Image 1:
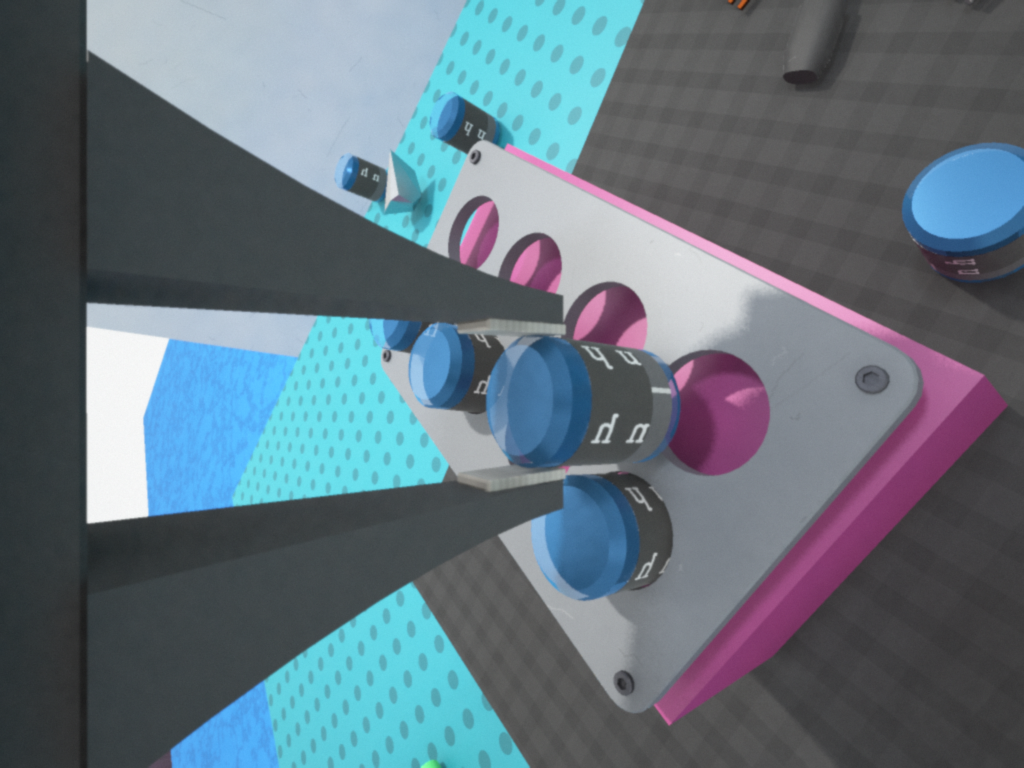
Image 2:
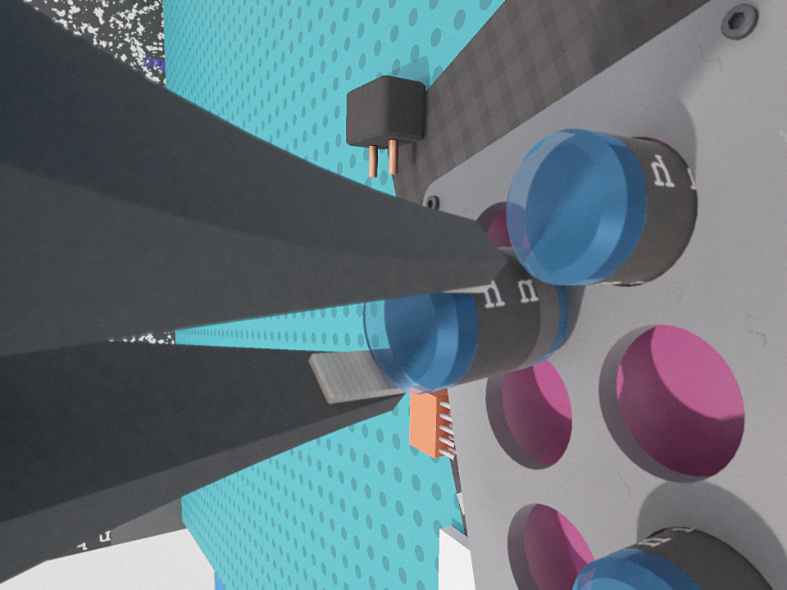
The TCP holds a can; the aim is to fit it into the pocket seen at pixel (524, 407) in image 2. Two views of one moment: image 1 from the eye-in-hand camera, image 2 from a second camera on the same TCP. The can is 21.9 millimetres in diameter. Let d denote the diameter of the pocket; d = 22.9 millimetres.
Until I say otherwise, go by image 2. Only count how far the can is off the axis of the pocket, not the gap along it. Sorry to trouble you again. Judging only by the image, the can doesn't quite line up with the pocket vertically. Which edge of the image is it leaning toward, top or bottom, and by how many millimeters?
Top, 18.8 mm
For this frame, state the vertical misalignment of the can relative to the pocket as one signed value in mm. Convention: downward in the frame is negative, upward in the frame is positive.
+18.8 mm
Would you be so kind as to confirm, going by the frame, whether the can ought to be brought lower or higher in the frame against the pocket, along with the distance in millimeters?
Lower, 18.8 mm
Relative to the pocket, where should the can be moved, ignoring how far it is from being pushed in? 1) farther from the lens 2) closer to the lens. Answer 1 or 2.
1
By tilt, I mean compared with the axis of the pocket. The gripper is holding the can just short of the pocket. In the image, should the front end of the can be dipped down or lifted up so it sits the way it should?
down
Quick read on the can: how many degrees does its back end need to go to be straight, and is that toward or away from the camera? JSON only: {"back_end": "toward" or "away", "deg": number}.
{"back_end": "away", "deg": 7}
